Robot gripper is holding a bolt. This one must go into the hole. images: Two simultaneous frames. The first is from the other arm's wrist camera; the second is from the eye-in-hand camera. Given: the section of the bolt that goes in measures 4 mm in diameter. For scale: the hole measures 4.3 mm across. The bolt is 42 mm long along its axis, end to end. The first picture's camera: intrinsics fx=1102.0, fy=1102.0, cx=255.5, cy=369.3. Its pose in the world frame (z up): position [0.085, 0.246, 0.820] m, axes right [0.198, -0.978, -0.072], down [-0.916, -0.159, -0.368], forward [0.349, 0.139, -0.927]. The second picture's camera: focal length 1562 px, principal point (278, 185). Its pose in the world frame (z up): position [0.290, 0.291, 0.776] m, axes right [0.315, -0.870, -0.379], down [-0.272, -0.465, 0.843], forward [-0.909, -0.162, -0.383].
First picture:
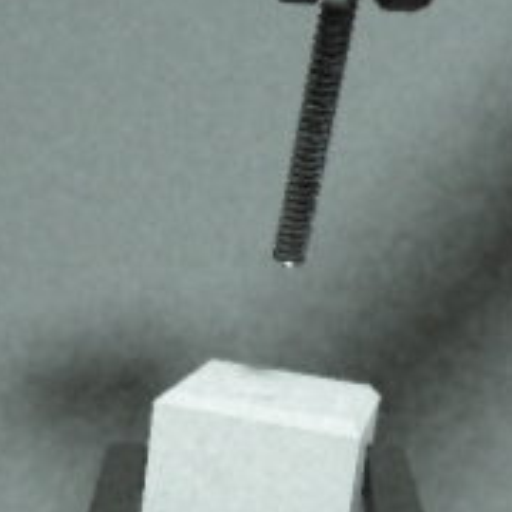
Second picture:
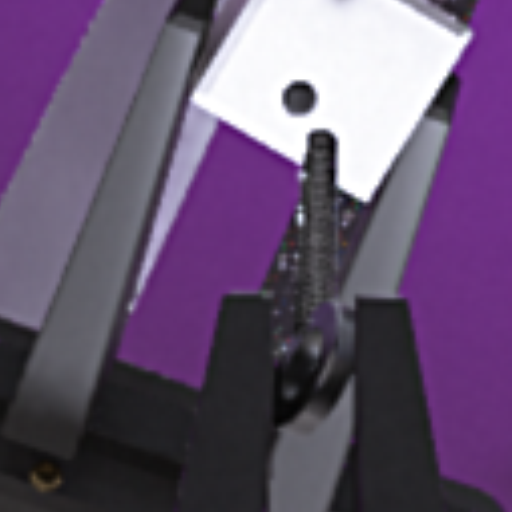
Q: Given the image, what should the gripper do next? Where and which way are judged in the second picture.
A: Swing the bolt's rear end 6° to the right and 22° toward the top of the picture, pivoting on its tip. Move the bolt 1.0 mm to the left and 1.8 mm toward the top of the picture. Then push it straight in.
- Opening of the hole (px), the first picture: (256, 394)
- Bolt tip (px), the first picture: (288, 259)
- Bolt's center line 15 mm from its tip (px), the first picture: (312, 139)
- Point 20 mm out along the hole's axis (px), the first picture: (278, 228)
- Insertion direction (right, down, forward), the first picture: [-0.13, 0.97, 0.21]
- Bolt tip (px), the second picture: (321, 141)
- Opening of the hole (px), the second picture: (300, 97)
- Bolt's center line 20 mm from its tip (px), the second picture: (317, 257)
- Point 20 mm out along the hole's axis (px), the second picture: (314, 130)
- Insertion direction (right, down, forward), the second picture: [-0.06, -0.23, 0.97]
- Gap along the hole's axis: 16.7 mm
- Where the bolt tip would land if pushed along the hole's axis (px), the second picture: (308, 113)
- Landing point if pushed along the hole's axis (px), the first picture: (269, 398)
